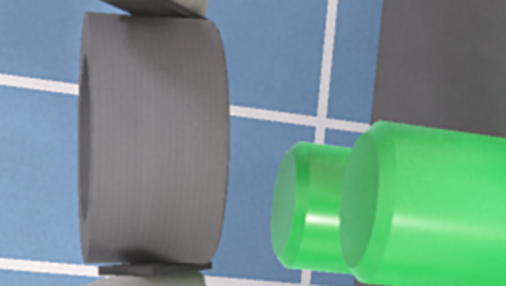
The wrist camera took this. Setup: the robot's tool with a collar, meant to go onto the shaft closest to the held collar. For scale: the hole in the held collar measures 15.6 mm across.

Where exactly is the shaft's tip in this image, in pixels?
(283, 203)
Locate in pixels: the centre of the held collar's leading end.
(209, 142)
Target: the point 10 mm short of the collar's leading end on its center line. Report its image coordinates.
(101, 139)
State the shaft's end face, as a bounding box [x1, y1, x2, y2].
[270, 150, 296, 256]
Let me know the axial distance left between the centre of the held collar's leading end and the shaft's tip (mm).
9.1 mm
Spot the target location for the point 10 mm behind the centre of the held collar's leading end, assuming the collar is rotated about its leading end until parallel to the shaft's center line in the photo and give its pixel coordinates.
(101, 129)
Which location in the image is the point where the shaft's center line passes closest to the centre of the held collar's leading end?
(194, 193)
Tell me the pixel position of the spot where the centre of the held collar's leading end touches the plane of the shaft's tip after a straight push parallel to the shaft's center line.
(301, 154)
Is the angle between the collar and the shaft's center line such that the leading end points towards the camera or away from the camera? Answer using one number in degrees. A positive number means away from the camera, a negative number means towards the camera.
+1
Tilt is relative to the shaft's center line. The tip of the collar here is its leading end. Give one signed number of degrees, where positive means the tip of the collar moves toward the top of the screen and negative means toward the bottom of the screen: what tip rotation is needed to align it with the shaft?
-5
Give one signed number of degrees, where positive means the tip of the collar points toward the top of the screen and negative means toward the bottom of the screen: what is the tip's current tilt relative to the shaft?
5
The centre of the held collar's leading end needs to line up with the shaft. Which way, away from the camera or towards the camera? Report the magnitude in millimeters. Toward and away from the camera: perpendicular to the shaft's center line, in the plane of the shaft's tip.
away, 6.0 mm
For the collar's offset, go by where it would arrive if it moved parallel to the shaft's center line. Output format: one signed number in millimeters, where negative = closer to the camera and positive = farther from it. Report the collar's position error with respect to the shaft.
-6.0
